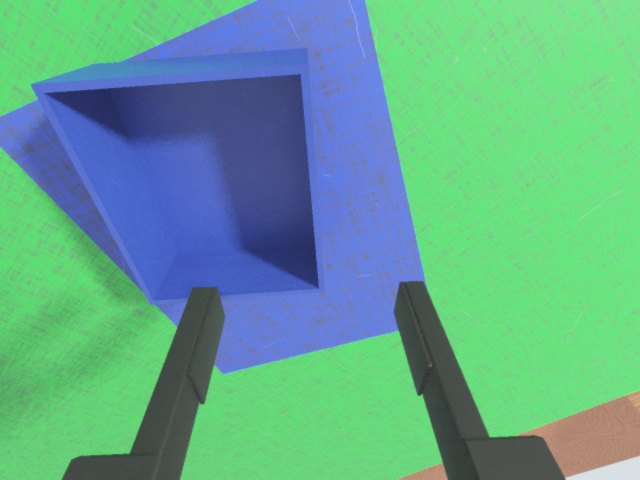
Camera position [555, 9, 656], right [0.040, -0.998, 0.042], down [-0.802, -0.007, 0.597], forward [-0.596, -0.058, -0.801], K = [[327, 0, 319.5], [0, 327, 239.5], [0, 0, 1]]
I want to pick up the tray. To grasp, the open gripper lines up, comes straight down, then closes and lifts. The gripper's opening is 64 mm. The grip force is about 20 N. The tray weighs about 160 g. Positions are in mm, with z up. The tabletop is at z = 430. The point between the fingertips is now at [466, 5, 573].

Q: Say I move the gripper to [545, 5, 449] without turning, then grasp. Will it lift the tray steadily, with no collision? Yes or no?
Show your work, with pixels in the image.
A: Open fingertips: [248, 19] and [370, 19]
Their height above the table: 19 mm
Way in: clear.
Between the pads: nothing. They close 7 mm to the side of it.
Answer: No

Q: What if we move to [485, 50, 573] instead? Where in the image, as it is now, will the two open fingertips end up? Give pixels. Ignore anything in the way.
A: [72, 260] and [272, 255]

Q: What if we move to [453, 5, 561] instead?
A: [231, 301] and [384, 296]

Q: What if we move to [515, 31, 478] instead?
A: [193, 92] and [321, 91]

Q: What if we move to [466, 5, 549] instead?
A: [232, 260] and [383, 256]

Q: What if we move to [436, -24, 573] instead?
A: [302, 350] and [451, 345]

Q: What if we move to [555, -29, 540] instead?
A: [323, 2] and [541, 3]
